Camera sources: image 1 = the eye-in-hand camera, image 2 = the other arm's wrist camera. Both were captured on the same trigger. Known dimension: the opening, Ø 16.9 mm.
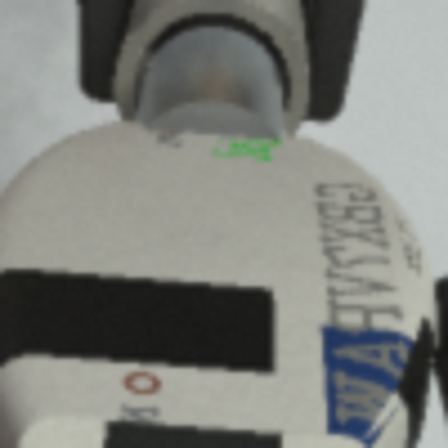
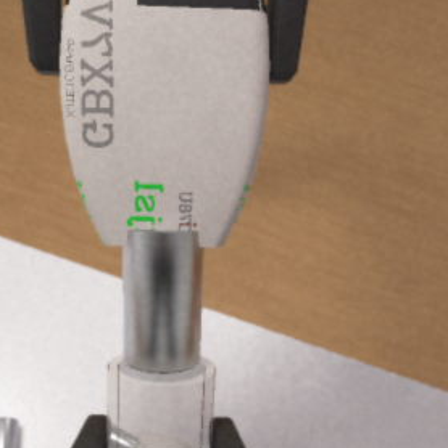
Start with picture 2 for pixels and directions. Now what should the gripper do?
It's lined up and straight, so push it straight in.
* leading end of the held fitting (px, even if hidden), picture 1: (212, 92)
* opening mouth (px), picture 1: (212, 88)
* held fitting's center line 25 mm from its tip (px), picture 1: (208, 175)
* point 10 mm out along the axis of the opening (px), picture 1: (209, 118)
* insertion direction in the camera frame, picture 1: [-0.03, -0.23, 0.97]
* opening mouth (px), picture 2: (161, 366)
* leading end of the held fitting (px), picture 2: (161, 360)
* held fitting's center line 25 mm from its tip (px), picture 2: (163, 231)
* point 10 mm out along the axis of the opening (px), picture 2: (163, 316)
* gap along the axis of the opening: 1.1 mm
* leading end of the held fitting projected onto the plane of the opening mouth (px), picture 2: (161, 366)
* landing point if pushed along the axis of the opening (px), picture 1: (212, 88)
